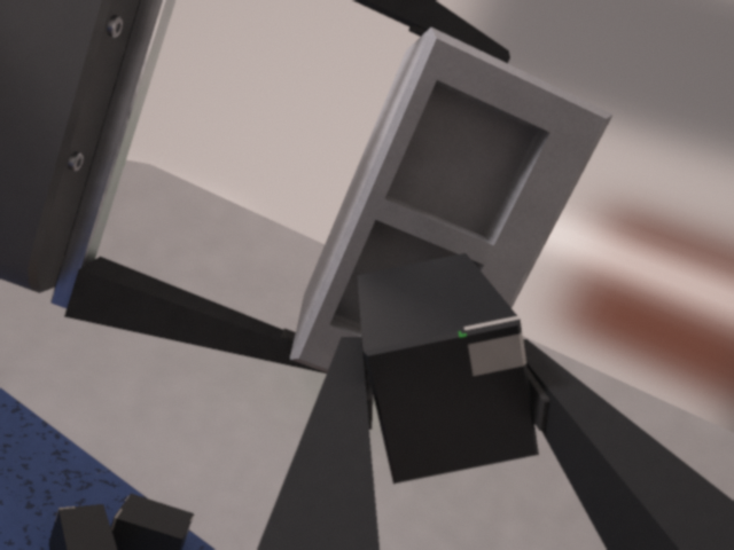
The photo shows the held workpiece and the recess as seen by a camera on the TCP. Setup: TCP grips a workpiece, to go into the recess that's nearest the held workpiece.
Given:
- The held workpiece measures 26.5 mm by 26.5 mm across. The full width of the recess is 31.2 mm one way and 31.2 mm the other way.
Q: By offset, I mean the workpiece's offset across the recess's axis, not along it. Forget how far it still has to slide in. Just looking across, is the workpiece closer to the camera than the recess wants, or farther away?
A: farther away
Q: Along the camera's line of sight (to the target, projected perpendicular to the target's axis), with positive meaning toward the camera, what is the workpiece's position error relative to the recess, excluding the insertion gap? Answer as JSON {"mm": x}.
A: {"mm": -1.8}
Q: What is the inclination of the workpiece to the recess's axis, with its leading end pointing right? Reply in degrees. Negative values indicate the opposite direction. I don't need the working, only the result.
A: 0.0
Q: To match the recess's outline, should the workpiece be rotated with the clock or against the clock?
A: with
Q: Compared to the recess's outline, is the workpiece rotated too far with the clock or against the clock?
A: against
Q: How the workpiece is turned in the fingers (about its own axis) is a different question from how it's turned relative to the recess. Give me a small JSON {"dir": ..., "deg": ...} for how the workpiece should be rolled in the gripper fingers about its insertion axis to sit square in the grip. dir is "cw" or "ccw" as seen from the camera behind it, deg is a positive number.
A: {"dir": "cw", "deg": 13.3}
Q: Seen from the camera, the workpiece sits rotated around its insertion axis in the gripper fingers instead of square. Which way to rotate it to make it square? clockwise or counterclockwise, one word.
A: clockwise
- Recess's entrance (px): (405, 295)
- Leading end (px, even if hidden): (420, 313)
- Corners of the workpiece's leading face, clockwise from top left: (360, 276), (462, 255), (478, 349), (380, 369)
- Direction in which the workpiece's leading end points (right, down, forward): [-0.04, -0.28, 0.96]
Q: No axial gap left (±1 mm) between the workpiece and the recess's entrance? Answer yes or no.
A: No
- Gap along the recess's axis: 11.8 mm
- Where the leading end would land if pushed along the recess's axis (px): (415, 298)
